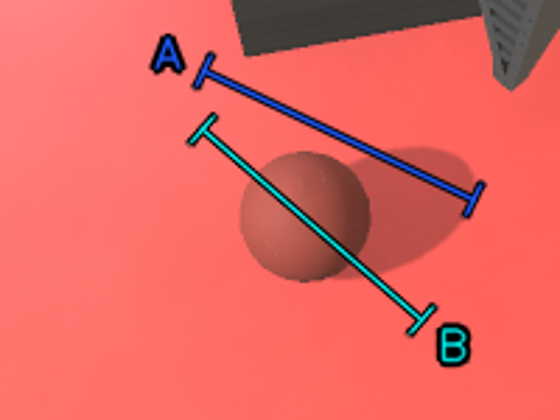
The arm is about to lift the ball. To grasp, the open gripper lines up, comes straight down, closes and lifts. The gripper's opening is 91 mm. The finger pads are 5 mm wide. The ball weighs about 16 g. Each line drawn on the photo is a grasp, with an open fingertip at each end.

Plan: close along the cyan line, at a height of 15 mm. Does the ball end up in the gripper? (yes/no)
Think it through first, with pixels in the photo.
Open fingertips: (202, 129) and (421, 320)
Way in: clear.
The fingers overlap it by 22 mm from their tips.
Width at the pads: 37 mm
Once gripped, the pads press on it head-on.
Weight: about 16 g
Center of mass: (305, 216), 1 mm horizontally from the middle of where it's gripped
The pads can hold that.
Answer: yes
